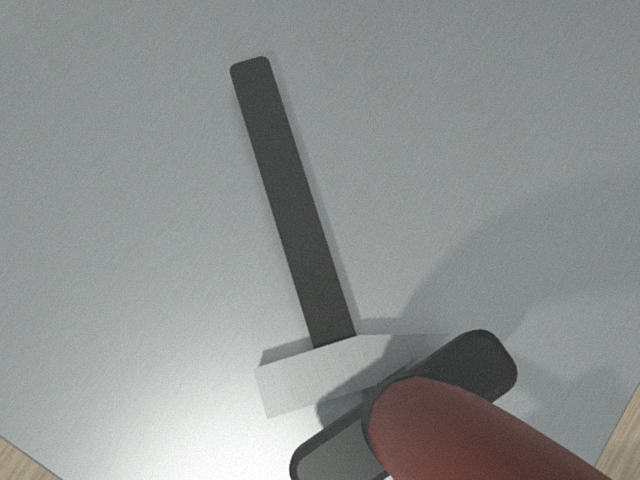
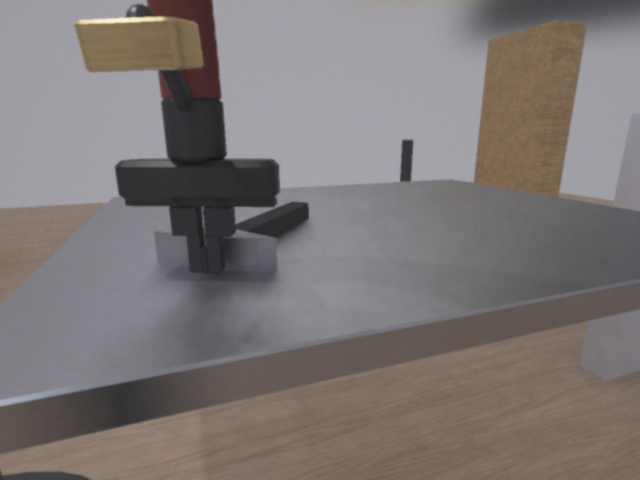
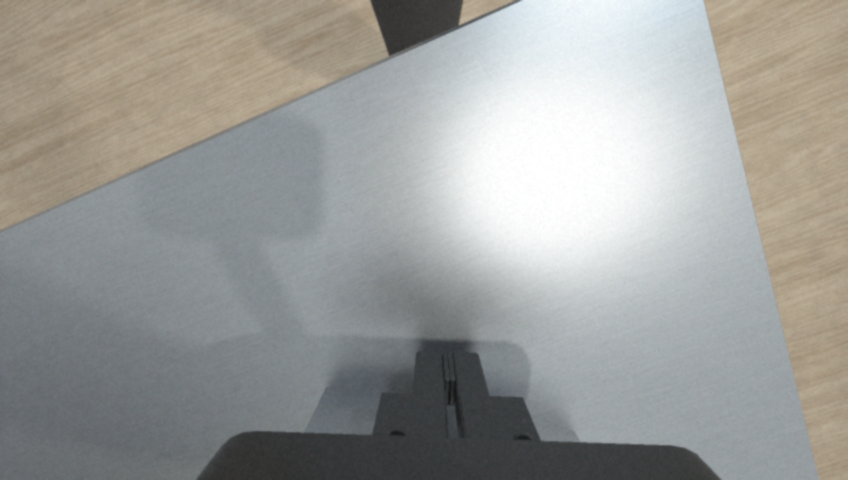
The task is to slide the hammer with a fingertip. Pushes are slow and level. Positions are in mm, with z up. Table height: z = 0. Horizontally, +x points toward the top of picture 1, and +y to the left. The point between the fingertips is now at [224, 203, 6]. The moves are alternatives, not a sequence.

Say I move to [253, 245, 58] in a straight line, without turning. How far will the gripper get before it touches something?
About 21 mm

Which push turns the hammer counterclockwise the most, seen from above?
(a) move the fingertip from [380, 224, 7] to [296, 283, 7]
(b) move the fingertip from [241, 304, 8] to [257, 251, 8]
(a)

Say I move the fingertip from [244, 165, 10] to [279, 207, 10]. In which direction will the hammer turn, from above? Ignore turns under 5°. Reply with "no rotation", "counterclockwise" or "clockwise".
counterclockwise

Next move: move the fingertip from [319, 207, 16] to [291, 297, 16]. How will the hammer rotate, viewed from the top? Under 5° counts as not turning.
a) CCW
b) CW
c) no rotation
a

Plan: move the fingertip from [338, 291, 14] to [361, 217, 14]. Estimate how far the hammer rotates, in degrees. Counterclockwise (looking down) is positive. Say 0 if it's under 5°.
-37

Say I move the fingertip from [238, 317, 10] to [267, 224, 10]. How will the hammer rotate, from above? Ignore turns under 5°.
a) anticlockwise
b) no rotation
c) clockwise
b

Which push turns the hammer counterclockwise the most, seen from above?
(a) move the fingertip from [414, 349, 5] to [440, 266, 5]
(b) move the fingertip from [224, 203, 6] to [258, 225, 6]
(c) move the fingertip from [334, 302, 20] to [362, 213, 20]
(b)
